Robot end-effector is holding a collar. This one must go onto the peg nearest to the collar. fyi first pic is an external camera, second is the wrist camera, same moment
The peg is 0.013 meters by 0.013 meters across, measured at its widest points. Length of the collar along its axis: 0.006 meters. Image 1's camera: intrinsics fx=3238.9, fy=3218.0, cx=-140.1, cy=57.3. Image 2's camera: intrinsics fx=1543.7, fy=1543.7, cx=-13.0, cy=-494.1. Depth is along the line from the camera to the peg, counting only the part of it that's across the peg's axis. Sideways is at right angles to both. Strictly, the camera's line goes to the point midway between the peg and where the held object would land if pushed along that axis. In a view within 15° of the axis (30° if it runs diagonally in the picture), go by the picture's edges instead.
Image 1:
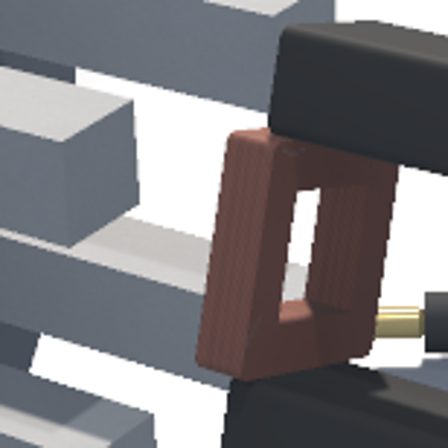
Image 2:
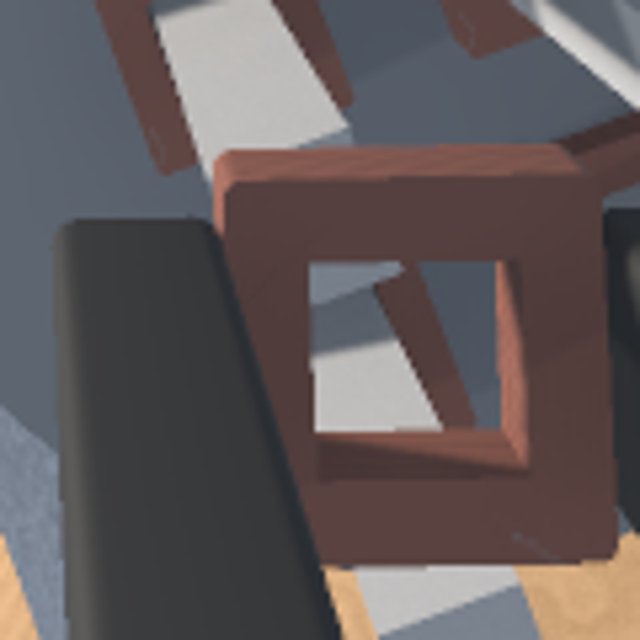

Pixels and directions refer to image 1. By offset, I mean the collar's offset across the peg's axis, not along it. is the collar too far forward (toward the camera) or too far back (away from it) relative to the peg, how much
too far back, 2.3 mm
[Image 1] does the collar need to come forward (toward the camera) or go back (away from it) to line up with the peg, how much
forward, 2.3 mm
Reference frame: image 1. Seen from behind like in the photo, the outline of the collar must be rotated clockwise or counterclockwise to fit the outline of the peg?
counterclockwise
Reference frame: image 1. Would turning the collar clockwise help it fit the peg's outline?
No.
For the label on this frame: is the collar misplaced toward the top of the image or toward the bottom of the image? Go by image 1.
Bottom
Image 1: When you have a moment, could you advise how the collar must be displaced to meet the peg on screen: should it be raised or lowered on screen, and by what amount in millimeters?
Raised, 2.0 mm
